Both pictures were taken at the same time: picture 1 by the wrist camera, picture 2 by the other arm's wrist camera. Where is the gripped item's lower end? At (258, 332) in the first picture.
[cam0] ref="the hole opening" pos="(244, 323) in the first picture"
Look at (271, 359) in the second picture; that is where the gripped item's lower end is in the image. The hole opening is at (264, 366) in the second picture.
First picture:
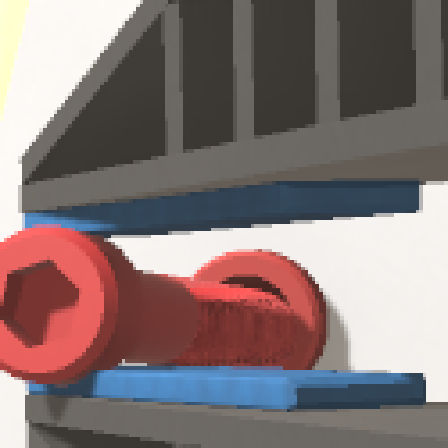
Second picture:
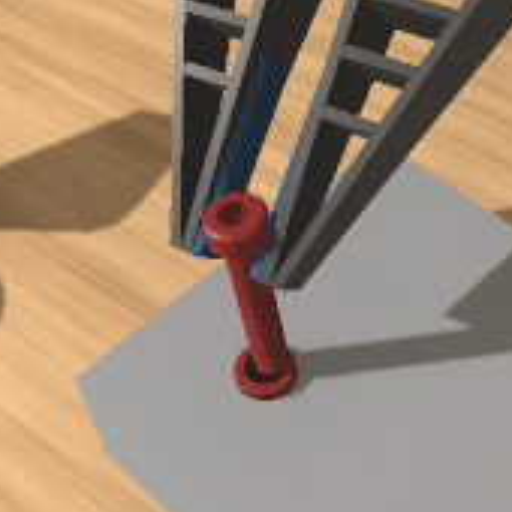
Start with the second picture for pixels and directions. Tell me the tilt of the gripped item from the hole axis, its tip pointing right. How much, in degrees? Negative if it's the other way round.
4

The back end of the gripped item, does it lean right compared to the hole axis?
no

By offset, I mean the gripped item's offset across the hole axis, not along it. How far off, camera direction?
0.6 mm too far from the camera.

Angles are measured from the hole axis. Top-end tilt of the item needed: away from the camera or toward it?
The top end needs tilting 2° toward the camera.

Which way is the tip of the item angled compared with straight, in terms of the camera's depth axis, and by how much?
Toward the camera, 2°

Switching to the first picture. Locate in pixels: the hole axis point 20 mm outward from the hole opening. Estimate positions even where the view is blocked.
(134, 329)

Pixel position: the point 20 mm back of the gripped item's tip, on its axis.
(142, 317)

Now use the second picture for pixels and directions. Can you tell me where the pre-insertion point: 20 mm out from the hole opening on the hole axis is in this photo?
(253, 291)

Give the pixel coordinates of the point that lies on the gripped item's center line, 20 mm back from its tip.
(251, 281)

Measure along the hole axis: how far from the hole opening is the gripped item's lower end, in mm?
0.8 mm

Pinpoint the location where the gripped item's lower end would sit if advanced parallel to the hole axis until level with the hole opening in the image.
(272, 362)

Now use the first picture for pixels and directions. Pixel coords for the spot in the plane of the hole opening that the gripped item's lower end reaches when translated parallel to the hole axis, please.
(262, 332)
